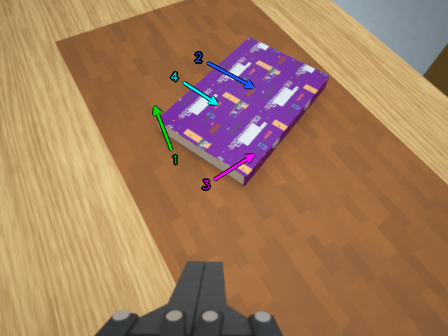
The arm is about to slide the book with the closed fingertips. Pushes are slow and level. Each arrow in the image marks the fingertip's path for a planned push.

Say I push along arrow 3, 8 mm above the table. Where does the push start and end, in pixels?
From [215, 179] to [252, 155]

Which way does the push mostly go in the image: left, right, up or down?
right

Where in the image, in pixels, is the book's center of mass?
[247, 102]

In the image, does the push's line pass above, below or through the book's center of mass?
Below it

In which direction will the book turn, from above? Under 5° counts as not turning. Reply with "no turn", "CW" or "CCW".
CCW
